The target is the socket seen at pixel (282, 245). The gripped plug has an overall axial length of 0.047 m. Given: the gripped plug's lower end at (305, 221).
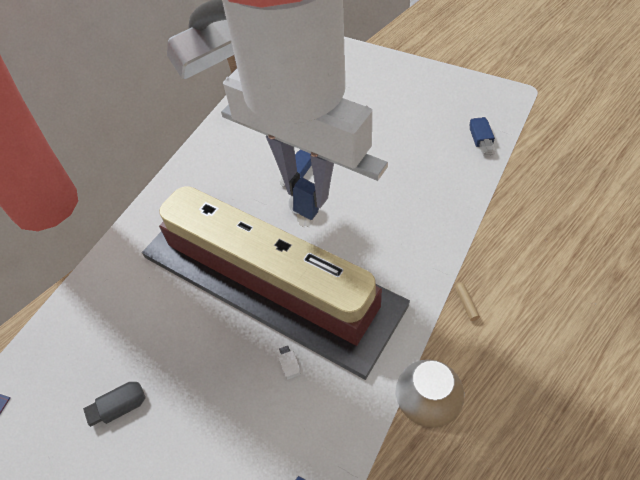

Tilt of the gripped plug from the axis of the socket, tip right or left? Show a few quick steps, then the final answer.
Tip at (305, 221)
30 mm back along its center line: (306, 199)
If it were straight, that would be at (301, 198)
The difference has a component of 4.4 px right
At about 1.3 px/mm, that's 4.4 / 1.3 = 3.4 mm
Its tail end leans asin(3.4 / 30) = 7° that way, so its tip points left
Answer: left
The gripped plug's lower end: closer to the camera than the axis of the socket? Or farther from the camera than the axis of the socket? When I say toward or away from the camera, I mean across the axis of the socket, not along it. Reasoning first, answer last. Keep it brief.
Tip at (305, 221), socket at (282, 245)
Gap along the axis ≈ 8.1 mm
Pushed straight in, it lands at (305, 227)
Its miss has a component of 13.2 px farther from the camera
Scale that way ≈ 1.0 px/mm
Offset = 13.2 / 1.0 = 13.2 mm
Answer: farther
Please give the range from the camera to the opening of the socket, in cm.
45.3 cm
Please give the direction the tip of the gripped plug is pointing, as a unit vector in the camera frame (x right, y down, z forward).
[-0.05, 0.54, 0.84]
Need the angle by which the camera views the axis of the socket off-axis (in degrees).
35°
